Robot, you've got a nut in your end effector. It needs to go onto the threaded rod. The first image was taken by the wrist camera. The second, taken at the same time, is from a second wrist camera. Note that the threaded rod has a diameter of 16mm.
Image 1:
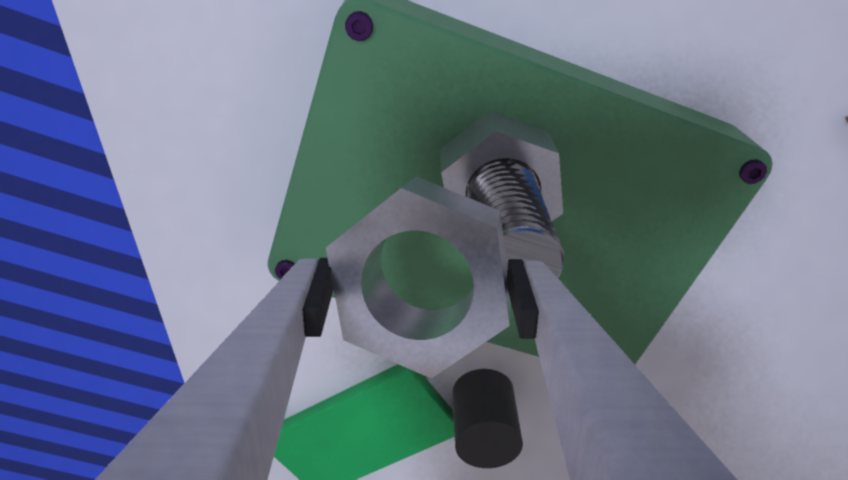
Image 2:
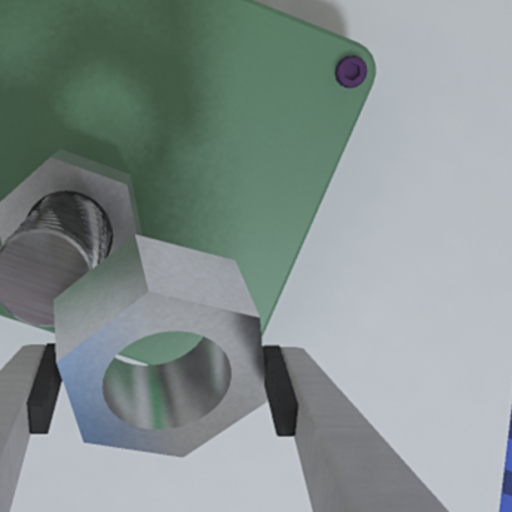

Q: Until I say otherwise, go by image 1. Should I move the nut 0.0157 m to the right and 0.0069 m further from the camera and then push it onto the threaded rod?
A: No. Tilt the nut's back end 6 degrees to the right and 18 degrees further from the camera, pivoting on its leading end. Then make that move, and guide it straight on.
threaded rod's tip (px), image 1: [521, 265]
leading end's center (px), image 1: [430, 262]
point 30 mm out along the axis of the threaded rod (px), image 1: [550, 383]
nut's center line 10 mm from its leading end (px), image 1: [420, 279]
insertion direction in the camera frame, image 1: [0.00, -0.51, 0.86]
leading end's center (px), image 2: [153, 320]
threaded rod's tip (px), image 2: [42, 280]
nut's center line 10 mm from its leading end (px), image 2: [163, 365]
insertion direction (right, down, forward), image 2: [0.00, -0.34, 0.94]
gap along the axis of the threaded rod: 0.0058 m
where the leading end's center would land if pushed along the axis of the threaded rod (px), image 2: [153, 307]
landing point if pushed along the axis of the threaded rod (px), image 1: [429, 244]
